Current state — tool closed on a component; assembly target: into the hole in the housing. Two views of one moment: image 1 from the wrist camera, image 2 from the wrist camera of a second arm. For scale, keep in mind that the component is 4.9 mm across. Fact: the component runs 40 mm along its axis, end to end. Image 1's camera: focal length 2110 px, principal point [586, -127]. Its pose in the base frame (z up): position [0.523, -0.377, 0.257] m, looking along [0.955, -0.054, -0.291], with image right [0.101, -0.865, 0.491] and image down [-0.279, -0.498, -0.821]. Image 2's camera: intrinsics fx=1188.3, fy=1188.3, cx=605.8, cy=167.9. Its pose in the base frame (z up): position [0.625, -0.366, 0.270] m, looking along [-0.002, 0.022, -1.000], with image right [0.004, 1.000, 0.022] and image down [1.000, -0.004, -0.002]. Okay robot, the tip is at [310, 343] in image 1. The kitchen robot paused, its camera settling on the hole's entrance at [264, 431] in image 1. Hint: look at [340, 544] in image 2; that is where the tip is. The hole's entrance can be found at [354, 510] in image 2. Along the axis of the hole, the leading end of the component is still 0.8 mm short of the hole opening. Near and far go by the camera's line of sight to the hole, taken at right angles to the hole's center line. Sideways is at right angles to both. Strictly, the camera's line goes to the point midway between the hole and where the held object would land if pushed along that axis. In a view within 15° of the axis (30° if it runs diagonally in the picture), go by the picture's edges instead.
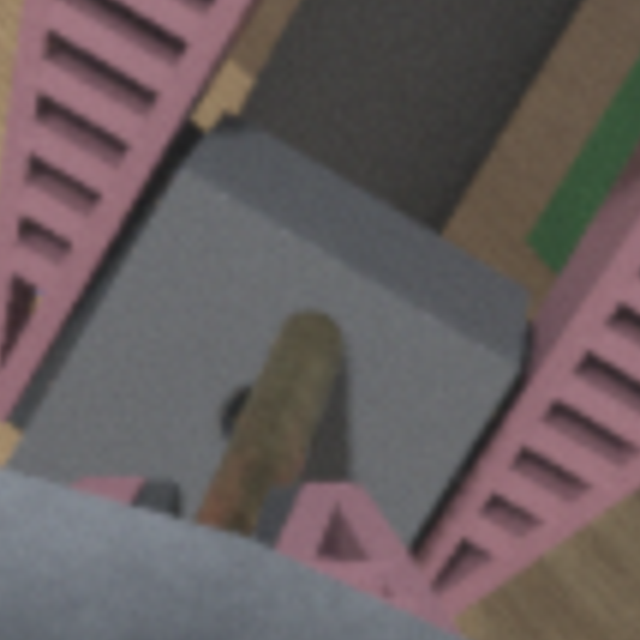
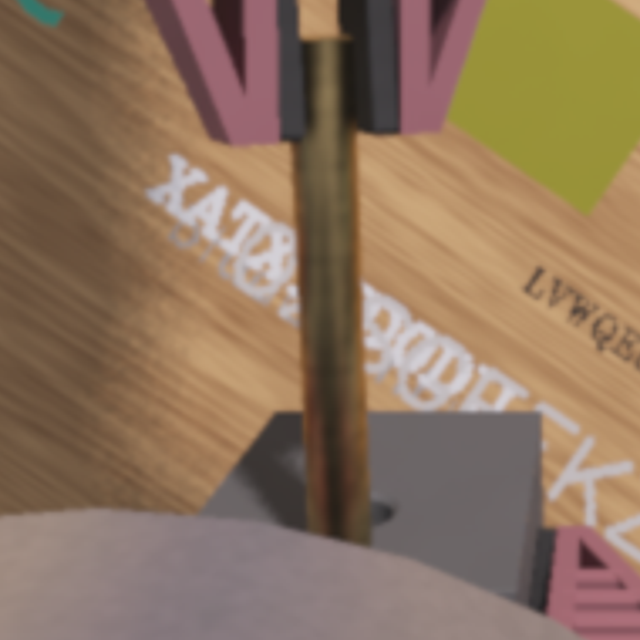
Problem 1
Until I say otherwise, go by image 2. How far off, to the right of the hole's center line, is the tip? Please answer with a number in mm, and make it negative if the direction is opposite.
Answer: -1.2

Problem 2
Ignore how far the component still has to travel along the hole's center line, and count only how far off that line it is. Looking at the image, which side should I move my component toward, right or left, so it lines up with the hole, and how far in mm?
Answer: Right, 1.2 mm

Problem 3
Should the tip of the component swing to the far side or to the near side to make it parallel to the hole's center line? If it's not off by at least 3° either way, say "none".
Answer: none

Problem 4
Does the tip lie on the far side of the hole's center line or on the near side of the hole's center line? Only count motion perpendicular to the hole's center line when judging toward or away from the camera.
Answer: Near side

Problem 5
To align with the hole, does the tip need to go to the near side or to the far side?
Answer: Far side
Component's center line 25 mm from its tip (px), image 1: [249, 495]
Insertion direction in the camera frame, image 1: [0.02, -0.14, 0.99]
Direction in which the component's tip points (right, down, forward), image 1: [0.01, -0.14, 0.99]
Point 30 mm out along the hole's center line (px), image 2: [342, 161]
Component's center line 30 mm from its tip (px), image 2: [325, 167]
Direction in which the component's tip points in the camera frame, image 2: [0.00, 0.99, 0.17]
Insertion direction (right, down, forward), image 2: [0.00, 0.99, 0.16]
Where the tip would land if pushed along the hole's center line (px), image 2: [341, 553]
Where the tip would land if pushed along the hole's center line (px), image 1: [312, 339]

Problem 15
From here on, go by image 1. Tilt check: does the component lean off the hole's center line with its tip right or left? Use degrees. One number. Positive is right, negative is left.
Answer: -0.1
